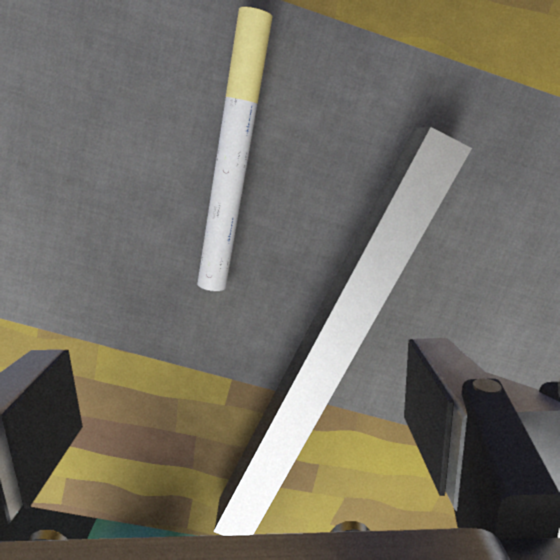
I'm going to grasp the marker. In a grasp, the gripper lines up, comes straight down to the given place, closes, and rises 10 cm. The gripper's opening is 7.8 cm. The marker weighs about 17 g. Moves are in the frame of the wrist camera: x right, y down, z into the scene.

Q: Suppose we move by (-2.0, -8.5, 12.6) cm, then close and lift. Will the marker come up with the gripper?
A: No.
